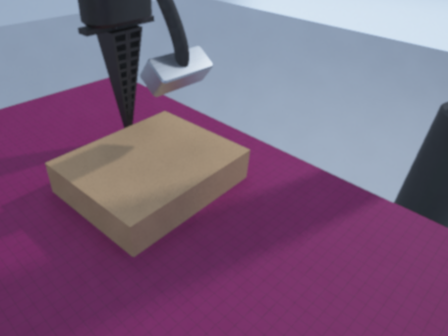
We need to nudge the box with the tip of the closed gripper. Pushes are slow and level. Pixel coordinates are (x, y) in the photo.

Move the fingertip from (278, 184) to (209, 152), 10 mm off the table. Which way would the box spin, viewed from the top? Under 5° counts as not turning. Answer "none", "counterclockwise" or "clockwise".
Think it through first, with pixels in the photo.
In the photo, it goes mostly left.
The center of mass is at (152, 170). Projected to the push's height, it's at (152, 176).
The push's line passes above the center of mass.
Pushing left, above the center of mass, turns it counterclockwise.
Answer: counterclockwise
